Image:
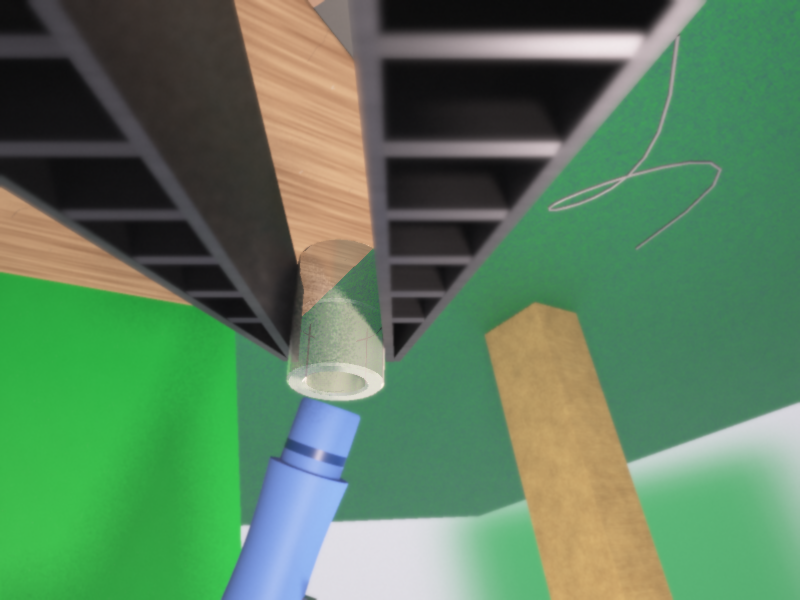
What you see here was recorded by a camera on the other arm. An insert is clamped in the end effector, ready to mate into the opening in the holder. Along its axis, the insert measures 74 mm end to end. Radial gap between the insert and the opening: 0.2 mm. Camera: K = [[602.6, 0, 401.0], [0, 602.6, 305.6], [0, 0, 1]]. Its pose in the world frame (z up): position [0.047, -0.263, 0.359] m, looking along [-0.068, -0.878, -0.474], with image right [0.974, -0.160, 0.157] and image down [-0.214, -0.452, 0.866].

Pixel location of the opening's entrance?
(335, 384)
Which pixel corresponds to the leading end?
(331, 406)
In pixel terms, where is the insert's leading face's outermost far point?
(334, 407)
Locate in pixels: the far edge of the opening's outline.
(334, 395)
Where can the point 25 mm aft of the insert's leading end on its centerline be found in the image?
(275, 565)
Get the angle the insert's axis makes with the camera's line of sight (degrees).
89°
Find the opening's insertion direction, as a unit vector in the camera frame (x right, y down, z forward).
[0.00, -0.87, 0.49]
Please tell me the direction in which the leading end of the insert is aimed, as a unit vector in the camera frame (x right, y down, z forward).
[0.32, -0.93, 0.21]
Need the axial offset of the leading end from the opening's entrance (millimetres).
4.9 mm
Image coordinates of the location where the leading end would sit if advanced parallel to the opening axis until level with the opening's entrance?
(333, 377)
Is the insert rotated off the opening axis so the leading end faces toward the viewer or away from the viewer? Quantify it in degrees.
Toward, 19°
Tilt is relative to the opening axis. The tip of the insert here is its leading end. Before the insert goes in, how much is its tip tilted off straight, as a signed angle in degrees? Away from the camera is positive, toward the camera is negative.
-19°
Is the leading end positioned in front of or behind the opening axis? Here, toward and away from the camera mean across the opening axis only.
In front
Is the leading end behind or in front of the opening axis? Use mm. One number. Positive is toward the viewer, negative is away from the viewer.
3.0
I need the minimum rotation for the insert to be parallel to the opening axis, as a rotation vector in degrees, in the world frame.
[-12, 21, -3]
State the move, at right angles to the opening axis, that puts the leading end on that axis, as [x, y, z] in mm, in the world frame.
[-0.5, -3.0, 0.0]
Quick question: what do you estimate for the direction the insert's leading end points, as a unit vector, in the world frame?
[0.49, 0.18, -0.85]
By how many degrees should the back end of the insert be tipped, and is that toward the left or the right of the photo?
16°, toward the right.
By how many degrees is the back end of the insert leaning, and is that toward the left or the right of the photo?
16°, toward the left.
